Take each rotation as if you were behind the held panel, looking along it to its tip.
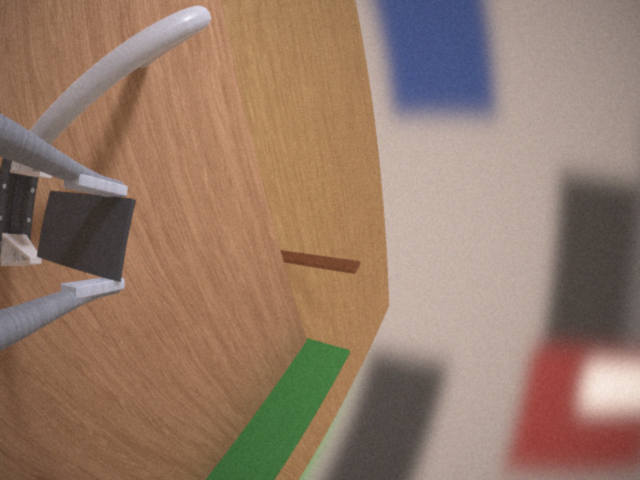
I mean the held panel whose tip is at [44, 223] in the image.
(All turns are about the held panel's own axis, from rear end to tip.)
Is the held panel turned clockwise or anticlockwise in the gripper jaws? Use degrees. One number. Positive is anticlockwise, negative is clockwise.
-8
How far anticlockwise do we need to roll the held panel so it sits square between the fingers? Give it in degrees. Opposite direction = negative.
+8
